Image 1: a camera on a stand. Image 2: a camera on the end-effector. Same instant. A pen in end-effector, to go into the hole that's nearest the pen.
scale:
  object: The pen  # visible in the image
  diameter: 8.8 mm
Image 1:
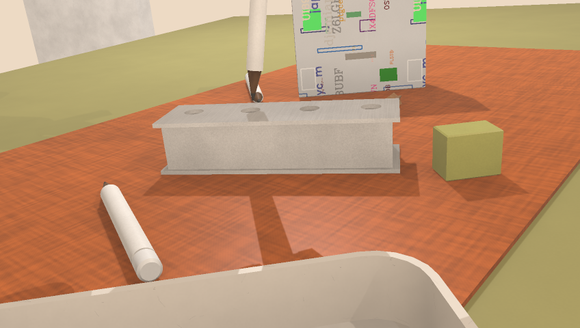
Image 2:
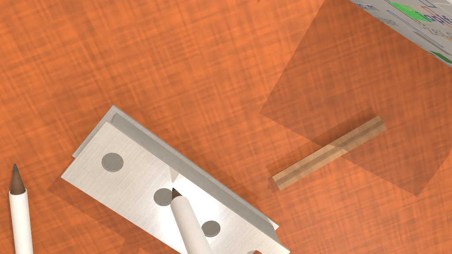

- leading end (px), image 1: (252, 100)
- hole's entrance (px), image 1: (250, 110)
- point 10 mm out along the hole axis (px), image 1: (248, 91)
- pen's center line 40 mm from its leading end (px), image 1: (257, 22)
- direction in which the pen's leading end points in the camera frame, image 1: [-0.08, 0.96, 0.27]
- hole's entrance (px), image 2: (163, 197)
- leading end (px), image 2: (173, 188)
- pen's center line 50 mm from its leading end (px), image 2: (197, 247)
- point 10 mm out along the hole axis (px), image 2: (163, 207)
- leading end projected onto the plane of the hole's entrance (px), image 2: (173, 185)
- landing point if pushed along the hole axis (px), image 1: (253, 106)

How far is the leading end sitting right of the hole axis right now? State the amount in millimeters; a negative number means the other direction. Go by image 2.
+4.5

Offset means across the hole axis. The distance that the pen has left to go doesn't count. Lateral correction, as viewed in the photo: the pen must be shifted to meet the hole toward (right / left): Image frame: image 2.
Left

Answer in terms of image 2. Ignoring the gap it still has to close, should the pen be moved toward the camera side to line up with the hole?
No

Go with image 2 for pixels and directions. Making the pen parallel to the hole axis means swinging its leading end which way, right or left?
right

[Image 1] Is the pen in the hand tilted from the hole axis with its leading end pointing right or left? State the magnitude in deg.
left, 9°
